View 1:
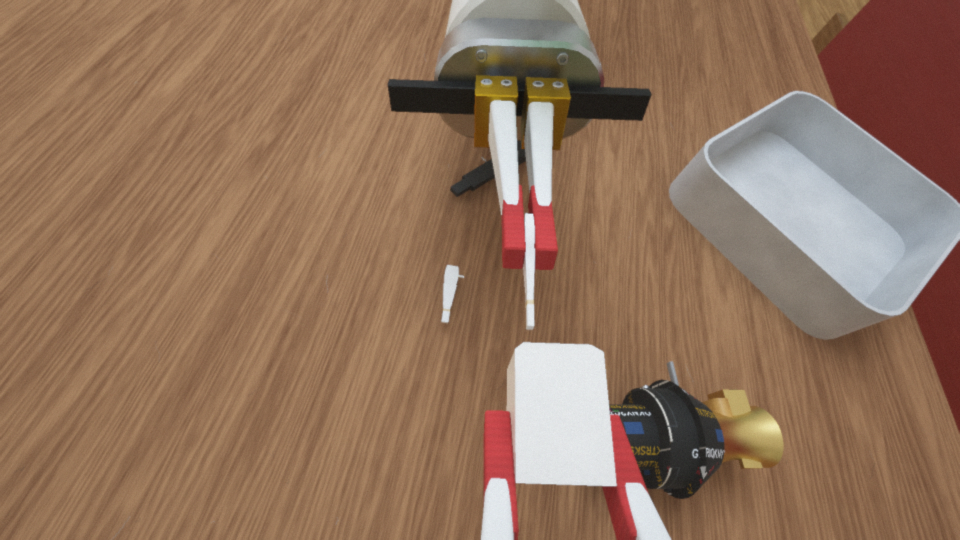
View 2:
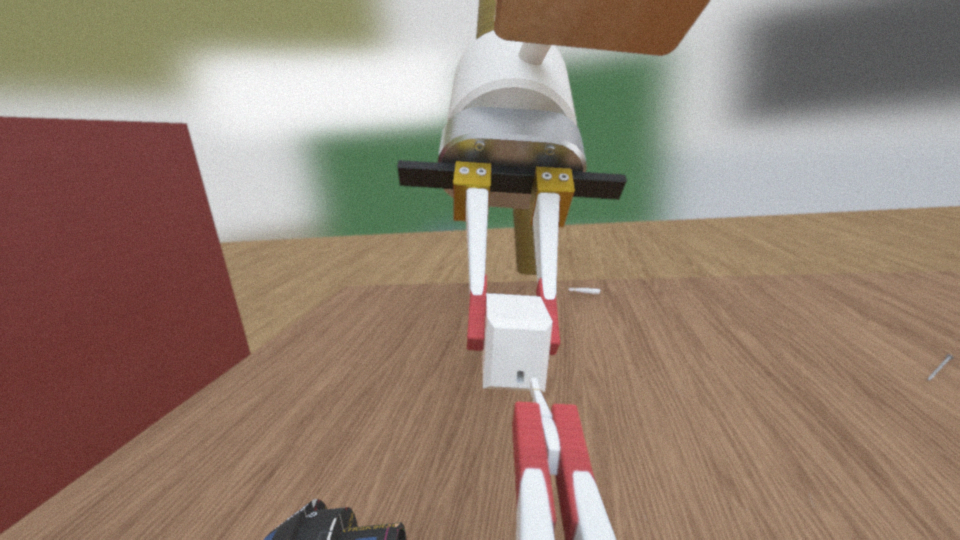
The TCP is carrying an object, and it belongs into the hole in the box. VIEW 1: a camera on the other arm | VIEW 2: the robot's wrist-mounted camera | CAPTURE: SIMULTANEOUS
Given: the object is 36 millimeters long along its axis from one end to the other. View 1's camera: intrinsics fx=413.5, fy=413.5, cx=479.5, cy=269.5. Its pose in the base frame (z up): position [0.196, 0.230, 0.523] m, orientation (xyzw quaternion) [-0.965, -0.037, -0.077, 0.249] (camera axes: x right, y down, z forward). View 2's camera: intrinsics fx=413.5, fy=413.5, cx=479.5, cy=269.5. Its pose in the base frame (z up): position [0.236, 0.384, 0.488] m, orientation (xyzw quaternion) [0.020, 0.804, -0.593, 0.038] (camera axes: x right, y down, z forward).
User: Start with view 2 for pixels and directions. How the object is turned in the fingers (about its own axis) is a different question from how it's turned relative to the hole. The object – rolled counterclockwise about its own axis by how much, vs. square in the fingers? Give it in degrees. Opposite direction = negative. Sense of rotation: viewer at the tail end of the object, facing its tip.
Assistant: 0
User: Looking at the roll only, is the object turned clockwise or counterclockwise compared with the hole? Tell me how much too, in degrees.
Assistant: 0 deg
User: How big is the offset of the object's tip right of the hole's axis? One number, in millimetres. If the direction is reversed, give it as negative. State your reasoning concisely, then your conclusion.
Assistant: Tip at [533, 383], hole at [520, 376]
Gap along the axis ≈ 8.2 mm
Pushed straight in, it lands at [530, 371]
Its miss has a component of 10.8 px right
Scale that way ≈ 3.06 px/mm
Offset = 10.8 / 3.06 = 3.5 mm
So: 3.5
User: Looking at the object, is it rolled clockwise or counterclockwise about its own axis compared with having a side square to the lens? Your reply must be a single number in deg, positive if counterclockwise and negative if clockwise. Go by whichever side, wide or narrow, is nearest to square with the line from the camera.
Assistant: -18
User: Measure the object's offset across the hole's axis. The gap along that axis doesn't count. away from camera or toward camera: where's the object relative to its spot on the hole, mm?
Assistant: toward camera, 1.3 mm
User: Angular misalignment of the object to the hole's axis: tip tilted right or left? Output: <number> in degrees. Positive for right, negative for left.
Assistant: 0
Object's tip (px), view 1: [530, 327]
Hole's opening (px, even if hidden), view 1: [540, 358]
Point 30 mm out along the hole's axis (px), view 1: [537, 262]
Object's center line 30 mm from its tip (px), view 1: [528, 235]
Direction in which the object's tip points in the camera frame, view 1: [-0.03, 0.91, -0.42]
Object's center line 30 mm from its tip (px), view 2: [548, 445]
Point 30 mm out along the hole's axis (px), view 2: [531, 432]
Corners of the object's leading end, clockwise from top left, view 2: [530, 377], [537, 377], [535, 389], [529, 389]
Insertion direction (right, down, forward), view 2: [0.00, -0.22, 0.98]
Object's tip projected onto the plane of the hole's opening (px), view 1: [530, 356]
